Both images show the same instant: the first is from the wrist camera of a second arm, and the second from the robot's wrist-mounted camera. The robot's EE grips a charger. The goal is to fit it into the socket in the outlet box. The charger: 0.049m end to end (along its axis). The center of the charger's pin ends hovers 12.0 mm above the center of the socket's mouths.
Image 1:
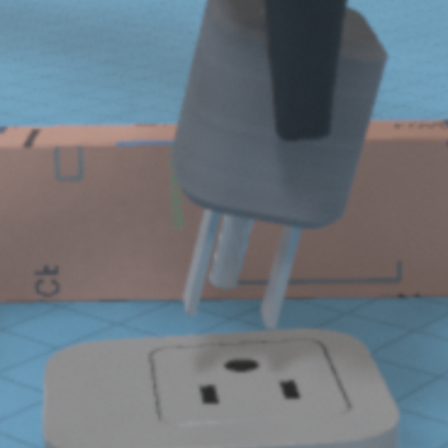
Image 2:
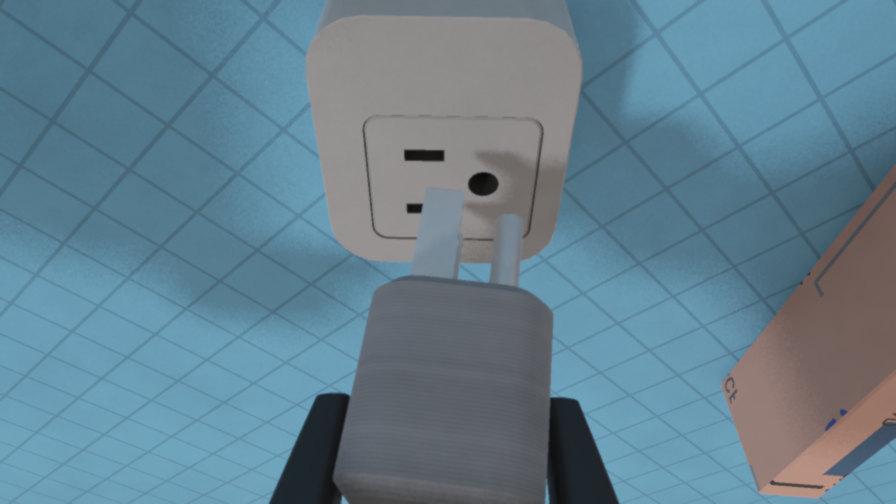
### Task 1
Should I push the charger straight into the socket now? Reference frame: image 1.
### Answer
No. Swing the charger's tail end 14° left and 5° away from the camera, pivoting on its tip. Move the charger 3.0 mm right and 3.9 mm toward the camera. Then push it straight in.
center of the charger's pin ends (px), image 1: (225, 300)
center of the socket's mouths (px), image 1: (245, 379)
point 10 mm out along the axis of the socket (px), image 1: (244, 320)
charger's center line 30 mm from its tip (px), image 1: (269, 126)
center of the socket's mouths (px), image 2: (452, 183)
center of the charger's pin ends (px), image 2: (475, 216)
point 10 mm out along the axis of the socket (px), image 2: (451, 218)
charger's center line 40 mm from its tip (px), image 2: (445, 452)
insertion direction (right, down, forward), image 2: [0.02, -0.70, 0.71]
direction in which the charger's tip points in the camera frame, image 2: [0.13, -0.85, 0.52]
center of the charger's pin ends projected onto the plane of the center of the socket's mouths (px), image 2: (474, 173)
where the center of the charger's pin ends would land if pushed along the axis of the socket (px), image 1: (227, 370)
